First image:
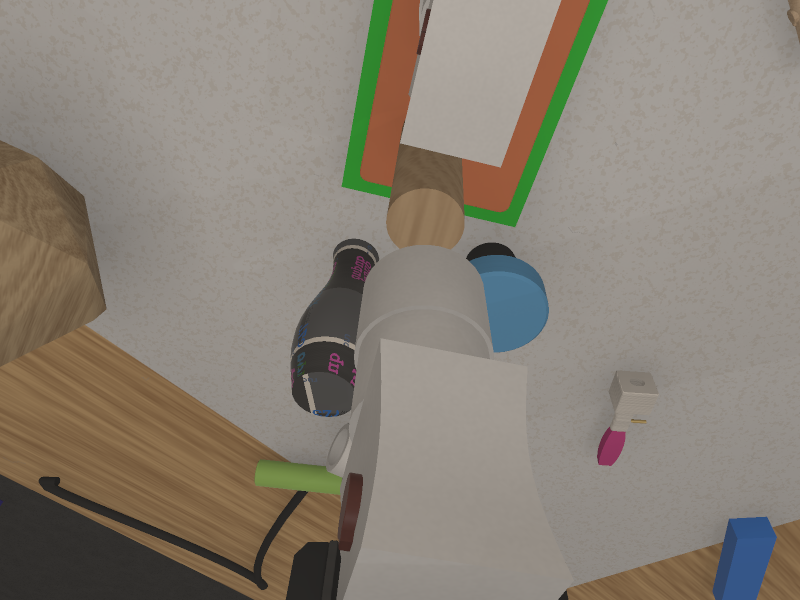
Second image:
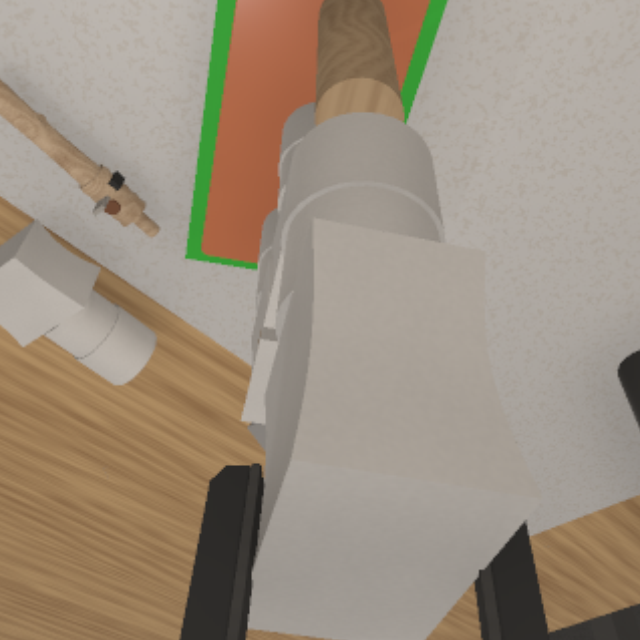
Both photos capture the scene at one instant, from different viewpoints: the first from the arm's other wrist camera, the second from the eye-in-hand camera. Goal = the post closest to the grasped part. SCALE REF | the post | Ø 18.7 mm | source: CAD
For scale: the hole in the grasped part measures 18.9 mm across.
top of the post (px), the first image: [425, 224]
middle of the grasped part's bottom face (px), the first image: [423, 296]
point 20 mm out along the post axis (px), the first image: [422, 272]
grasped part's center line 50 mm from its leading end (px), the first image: [423, 512]
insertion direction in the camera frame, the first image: [0.08, -0.62, 0.78]
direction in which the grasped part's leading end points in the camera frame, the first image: [0.04, -0.60, 0.80]
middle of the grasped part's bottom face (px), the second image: [362, 172]
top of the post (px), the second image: [359, 118]
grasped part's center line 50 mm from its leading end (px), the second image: [363, 422]
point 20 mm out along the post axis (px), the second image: [363, 171]
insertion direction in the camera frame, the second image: [0.00, -0.59, 0.81]
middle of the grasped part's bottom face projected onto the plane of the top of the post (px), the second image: [357, 106]
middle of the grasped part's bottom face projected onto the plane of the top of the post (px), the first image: [427, 234]

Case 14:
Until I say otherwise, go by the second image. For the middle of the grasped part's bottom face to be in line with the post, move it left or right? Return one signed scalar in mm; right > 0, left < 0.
0

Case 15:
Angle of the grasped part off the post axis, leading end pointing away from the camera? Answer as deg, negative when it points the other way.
-1

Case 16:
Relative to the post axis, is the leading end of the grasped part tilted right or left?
right

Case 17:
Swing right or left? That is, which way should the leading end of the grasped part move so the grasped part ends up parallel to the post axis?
left

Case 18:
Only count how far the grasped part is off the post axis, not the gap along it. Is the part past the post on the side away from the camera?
No

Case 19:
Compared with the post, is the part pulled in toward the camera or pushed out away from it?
Pulled in
